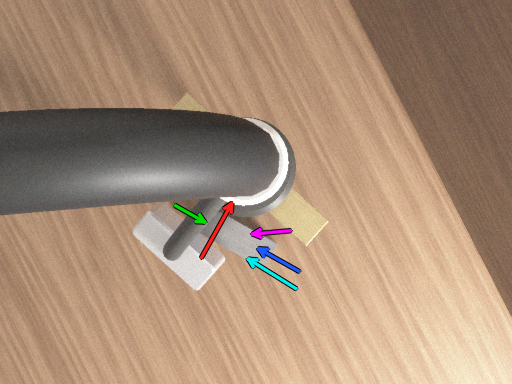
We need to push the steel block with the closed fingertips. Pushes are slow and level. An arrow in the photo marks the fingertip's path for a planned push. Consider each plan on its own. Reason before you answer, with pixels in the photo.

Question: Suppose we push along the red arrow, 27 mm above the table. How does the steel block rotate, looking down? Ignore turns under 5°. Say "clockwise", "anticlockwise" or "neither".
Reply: Center of mass: [236, 236]
Path: [201, 257] to [231, 203]
Looking along the push, its line passes 16 mm left of the center of mass.
Pushing on the left turns it clockwise.
Answer: clockwise

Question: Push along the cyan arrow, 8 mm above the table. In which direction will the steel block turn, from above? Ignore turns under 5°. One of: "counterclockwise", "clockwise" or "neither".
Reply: Center of mass: [236, 236]
Path: [296, 288] to [248, 259]
Looking along the push, its line passes 11 mm left of the center of mass.
Pushing on the left turns it clockwise.
Answer: clockwise
